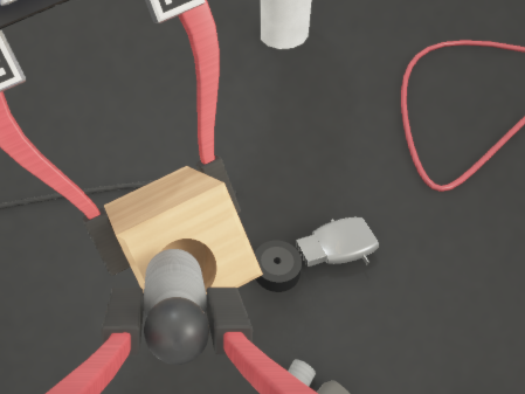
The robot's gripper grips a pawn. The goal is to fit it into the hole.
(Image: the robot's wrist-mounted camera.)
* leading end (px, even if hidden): (173, 275)
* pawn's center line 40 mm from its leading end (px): (177, 338)
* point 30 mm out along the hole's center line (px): (212, 307)
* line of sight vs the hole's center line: 22°
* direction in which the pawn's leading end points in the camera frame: [-0.01, -0.17, 0.99]
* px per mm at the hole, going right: 3.1
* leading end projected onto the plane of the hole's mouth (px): (172, 273)
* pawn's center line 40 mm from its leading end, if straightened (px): (210, 330)
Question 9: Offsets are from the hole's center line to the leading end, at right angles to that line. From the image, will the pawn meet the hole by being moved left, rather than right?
No
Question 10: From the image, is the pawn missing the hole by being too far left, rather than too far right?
Yes
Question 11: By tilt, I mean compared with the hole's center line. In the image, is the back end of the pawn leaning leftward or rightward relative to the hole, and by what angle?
Leftward, 11°
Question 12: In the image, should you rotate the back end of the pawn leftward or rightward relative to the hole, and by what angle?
Rightward, 11°
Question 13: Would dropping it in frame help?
No
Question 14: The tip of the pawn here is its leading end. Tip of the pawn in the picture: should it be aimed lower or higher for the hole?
lower
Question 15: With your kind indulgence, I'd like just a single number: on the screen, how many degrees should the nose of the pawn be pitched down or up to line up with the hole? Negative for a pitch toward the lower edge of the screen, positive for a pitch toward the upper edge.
-2°
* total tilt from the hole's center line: 11°
